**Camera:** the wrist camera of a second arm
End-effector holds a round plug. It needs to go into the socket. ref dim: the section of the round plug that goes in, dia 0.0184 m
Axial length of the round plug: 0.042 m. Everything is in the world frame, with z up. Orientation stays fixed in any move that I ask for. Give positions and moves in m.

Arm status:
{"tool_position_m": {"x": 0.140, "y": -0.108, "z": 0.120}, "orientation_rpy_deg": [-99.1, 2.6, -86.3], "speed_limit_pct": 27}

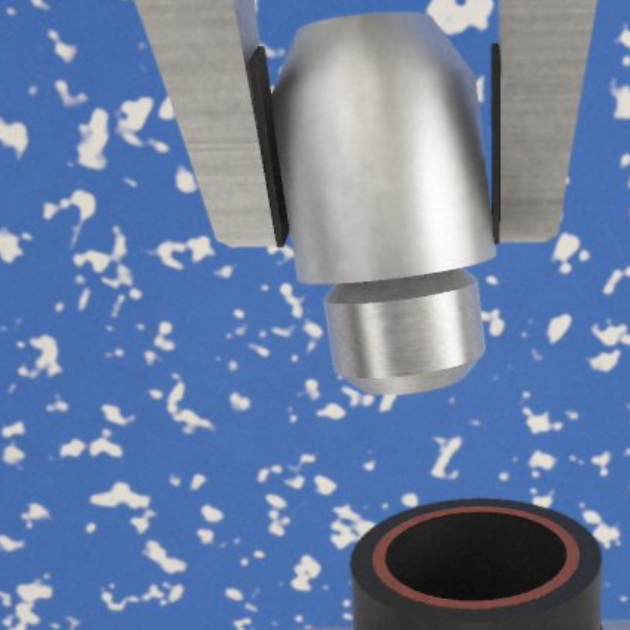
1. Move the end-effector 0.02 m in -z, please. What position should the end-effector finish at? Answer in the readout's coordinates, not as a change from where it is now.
{"x": 0.140, "y": -0.108, "z": 0.100}

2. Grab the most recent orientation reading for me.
[-99.1, 2.6, -86.3]
